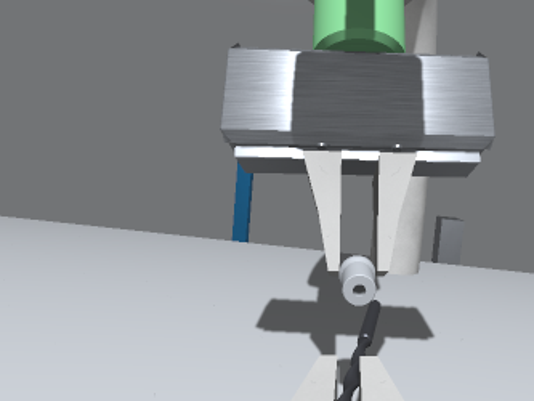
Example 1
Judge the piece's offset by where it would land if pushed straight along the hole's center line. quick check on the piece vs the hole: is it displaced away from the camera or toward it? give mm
away from the camera, 6.5 mm
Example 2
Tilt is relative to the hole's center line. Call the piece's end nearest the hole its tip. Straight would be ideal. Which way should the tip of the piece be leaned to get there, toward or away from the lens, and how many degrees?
Toward the lens, 2.4°
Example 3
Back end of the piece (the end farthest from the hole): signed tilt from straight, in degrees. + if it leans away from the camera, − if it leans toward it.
-2.4°
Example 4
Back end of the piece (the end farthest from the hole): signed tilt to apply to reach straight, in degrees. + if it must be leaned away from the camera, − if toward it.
2.4°
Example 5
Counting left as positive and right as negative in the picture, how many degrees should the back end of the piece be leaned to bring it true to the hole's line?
-11.2°
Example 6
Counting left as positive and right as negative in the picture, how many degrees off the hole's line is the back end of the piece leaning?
11.2°
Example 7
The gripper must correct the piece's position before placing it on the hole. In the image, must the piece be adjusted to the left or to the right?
To the left
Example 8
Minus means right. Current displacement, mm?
-5.4 mm
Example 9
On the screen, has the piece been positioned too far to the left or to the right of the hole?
It has been positioned too far to the right.
